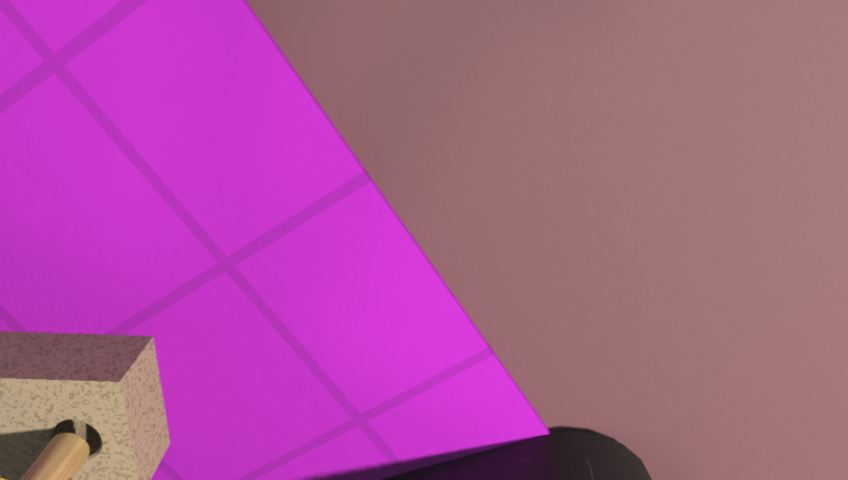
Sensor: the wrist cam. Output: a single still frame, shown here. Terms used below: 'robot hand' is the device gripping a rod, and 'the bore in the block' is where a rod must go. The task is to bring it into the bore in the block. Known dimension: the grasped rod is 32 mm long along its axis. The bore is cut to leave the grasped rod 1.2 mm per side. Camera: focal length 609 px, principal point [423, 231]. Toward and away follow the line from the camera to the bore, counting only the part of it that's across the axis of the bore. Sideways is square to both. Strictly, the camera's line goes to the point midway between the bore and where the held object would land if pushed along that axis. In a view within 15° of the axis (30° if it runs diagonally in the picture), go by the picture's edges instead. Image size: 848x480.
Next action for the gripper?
It's lined up and straight, so push it straight in.
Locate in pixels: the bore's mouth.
[75, 439]
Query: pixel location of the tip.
[71, 445]
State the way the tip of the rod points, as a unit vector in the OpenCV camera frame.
[0.00, -0.39, 0.92]
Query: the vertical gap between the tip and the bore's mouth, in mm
1.5
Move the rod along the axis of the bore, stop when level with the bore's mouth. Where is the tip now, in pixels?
[75, 440]
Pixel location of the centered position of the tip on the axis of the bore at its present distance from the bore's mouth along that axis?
[72, 444]
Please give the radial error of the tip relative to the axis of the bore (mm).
0.3
